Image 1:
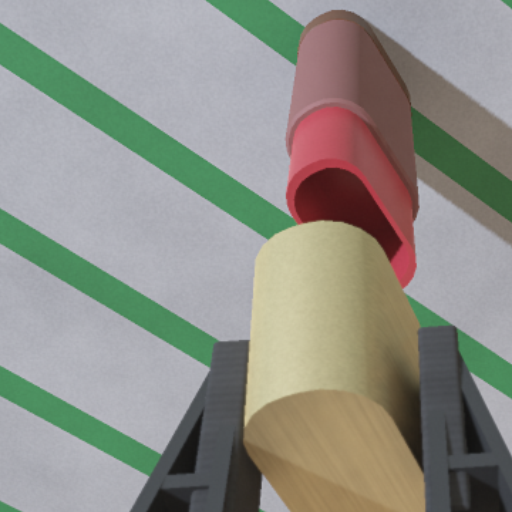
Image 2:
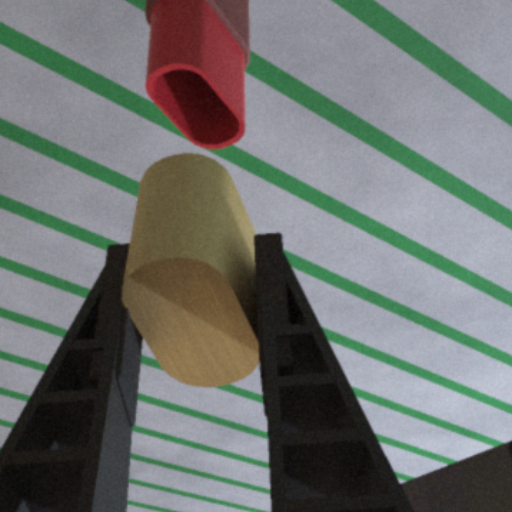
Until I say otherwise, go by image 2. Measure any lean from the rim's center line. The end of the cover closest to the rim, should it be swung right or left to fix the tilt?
It should be swung left.

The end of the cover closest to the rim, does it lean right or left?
It leans right.

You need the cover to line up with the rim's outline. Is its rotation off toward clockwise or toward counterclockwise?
It's off toward clockwise.

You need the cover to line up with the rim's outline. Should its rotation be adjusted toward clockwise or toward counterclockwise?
It should be adjusted toward counterclockwise.

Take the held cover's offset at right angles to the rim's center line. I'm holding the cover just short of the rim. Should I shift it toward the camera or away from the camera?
I should shift it toward the camera.

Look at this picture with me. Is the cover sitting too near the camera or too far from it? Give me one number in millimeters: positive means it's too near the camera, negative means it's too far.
-2.4 mm

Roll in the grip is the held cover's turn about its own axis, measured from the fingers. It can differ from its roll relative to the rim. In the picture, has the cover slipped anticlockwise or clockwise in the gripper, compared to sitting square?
anticlockwise

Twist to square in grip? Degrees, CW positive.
+15°

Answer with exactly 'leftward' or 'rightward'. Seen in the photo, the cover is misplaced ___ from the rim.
rightward

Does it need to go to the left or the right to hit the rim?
left

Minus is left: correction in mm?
-1.5 mm

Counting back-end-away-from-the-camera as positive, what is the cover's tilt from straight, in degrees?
-14 degrees

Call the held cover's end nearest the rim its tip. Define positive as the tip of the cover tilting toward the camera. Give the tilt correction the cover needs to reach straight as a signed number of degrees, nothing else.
14

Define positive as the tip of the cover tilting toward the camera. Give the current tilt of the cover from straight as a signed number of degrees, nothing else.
-14
